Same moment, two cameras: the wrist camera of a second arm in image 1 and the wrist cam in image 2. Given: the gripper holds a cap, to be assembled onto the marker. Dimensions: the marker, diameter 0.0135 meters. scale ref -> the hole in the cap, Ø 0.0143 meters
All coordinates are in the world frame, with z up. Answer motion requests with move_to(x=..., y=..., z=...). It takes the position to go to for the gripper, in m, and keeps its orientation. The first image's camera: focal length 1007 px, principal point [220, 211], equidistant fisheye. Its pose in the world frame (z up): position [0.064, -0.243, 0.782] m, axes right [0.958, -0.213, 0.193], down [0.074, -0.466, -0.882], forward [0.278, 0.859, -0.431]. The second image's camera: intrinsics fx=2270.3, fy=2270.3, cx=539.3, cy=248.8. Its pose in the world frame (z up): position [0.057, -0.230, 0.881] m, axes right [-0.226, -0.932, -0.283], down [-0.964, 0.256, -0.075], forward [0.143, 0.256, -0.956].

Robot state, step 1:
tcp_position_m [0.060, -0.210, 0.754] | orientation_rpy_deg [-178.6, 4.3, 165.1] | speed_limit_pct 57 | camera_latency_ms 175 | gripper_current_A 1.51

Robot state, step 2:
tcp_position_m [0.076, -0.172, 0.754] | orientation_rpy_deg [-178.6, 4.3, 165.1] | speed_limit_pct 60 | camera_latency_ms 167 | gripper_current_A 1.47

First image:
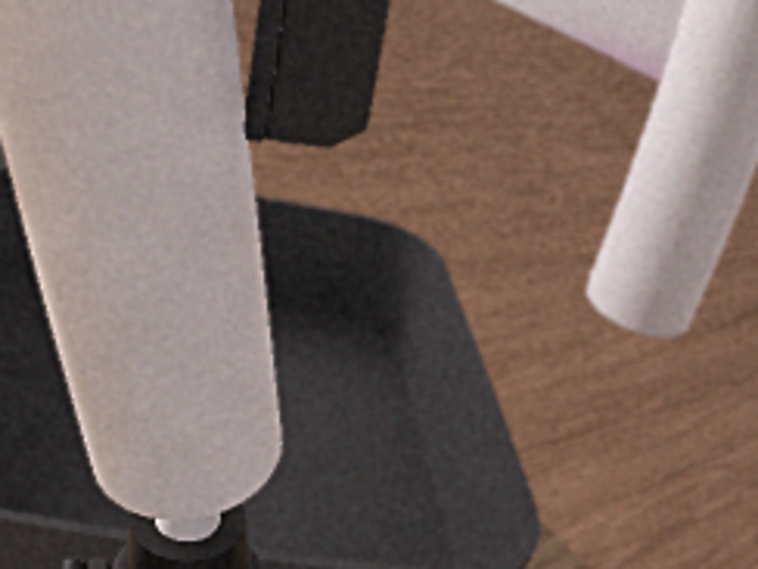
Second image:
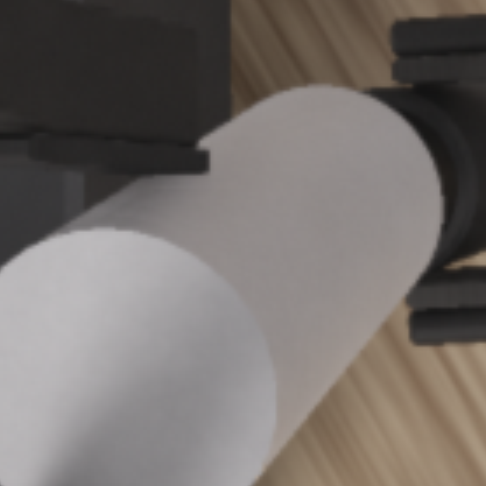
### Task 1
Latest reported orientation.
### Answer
[-178.6, 4.3, 165.1]

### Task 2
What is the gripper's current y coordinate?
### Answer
-0.172

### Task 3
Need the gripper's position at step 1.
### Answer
[0.060, -0.210, 0.754]

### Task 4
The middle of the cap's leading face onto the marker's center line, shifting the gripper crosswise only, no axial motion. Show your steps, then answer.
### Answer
Now at [0.076, -0.172, 0.754]
Move by [0.000, 0.002, 0.000]
x: 0.076 + 0.000 = 0.076
y: -0.172 + 0.002 = -0.170
z: 0.754 + 0.000 = 0.754
=> move_to(x=0.076, y=-0.170, z=0.754)
